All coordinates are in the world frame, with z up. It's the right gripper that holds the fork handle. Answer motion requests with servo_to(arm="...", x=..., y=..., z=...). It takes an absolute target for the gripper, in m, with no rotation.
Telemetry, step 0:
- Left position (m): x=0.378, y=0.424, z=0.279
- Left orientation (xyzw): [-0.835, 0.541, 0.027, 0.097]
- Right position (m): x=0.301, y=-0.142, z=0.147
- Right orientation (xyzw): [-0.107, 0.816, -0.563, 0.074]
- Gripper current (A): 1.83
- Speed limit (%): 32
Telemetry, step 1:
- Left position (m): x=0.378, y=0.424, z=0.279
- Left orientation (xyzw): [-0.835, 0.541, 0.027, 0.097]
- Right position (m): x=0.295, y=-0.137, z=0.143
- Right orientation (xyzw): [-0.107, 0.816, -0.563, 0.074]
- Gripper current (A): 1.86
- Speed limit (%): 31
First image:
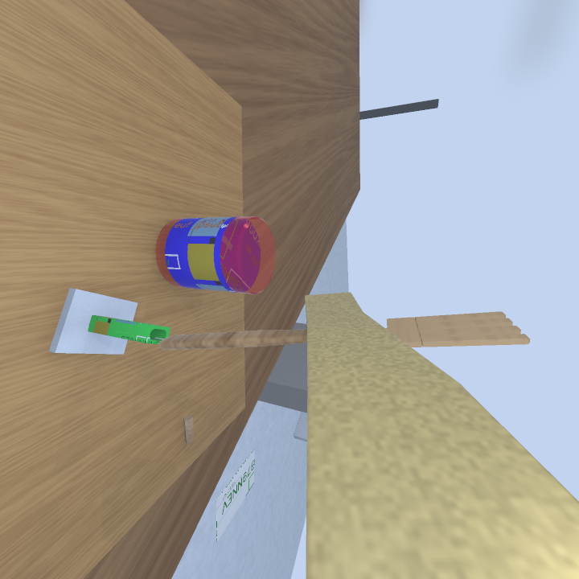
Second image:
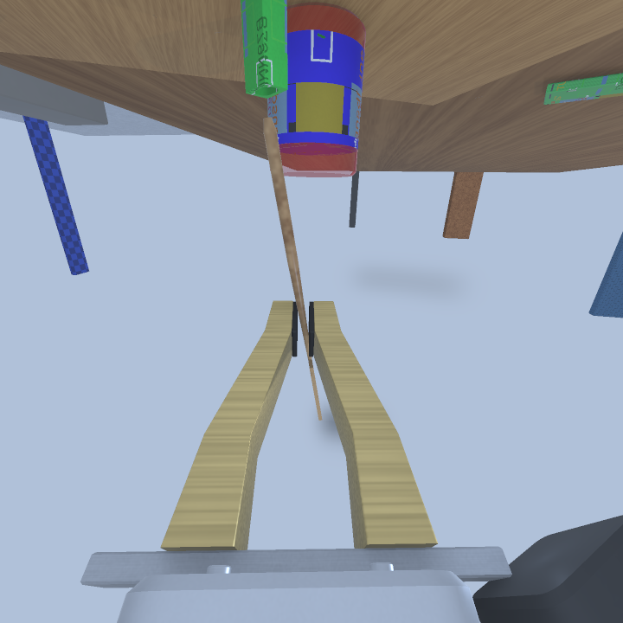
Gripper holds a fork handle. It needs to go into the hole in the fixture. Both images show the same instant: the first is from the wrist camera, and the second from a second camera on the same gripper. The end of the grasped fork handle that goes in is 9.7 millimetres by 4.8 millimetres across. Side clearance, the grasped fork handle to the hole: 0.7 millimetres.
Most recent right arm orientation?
[-0.107, 0.816, -0.563, 0.074]
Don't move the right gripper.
servo_to(arm="right", x=0.295, y=-0.137, z=0.143)
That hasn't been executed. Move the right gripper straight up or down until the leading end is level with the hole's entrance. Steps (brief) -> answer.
Now at x=0.295, y=-0.137, z=0.143
Move by x=0.000, y=0.000, z=-0.010
x: 0.295 + 0.000 = 0.295
y: -0.137 + 0.000 = -0.137
z: 0.143 - 0.010 = 0.133
So: servo_to(arm="right", x=0.295, y=-0.137, z=0.133)
